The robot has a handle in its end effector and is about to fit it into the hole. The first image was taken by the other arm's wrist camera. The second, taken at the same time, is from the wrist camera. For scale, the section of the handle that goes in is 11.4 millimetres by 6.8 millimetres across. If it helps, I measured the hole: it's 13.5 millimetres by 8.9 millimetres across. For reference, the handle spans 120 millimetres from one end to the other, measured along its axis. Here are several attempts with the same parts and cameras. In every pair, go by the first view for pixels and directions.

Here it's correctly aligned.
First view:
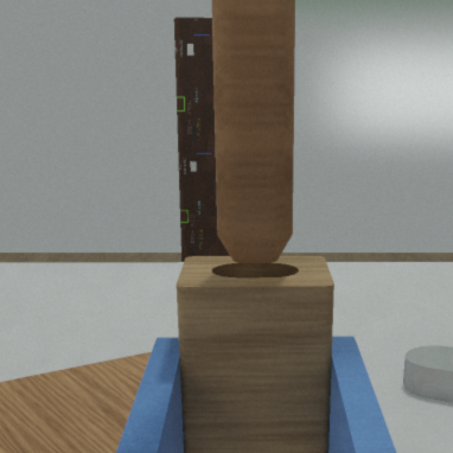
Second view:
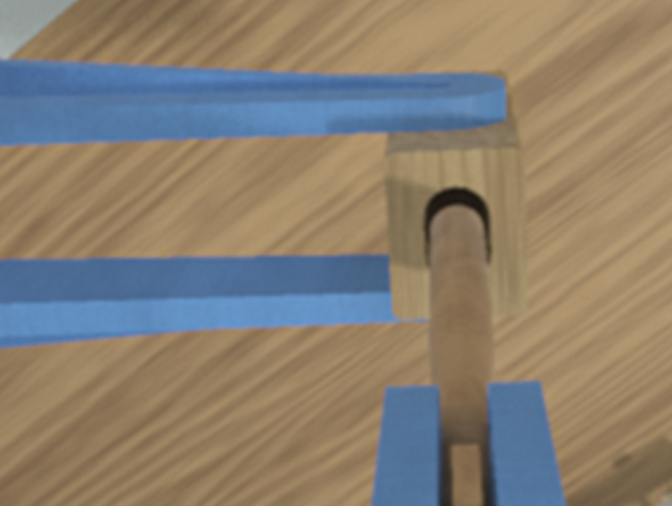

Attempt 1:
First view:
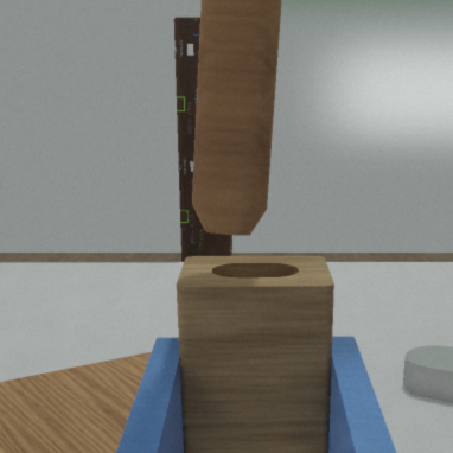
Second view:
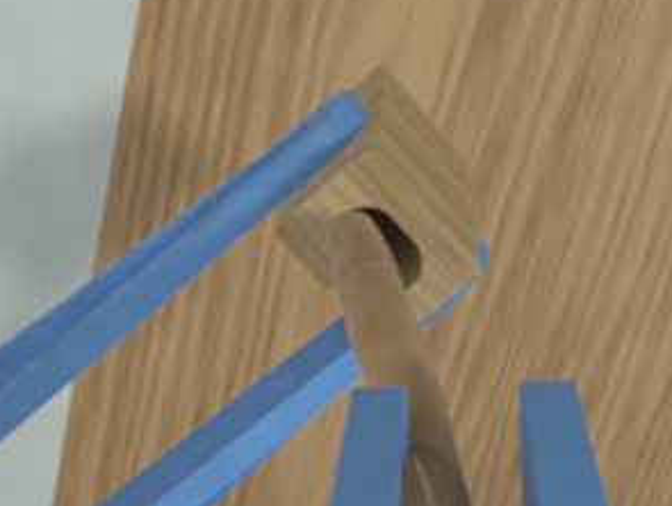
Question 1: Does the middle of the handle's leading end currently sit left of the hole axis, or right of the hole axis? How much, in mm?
left, 4.1 mm
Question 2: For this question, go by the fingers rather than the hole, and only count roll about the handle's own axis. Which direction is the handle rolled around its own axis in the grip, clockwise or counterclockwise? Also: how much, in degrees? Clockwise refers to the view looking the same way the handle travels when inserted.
counterclockwise, 25.7°
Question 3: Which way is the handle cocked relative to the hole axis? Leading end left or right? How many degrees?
left, 4.4°
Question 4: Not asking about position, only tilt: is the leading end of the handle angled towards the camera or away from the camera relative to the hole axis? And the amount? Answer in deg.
towards, 6.5°
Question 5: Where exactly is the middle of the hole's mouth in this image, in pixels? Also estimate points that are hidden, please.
(255, 270)
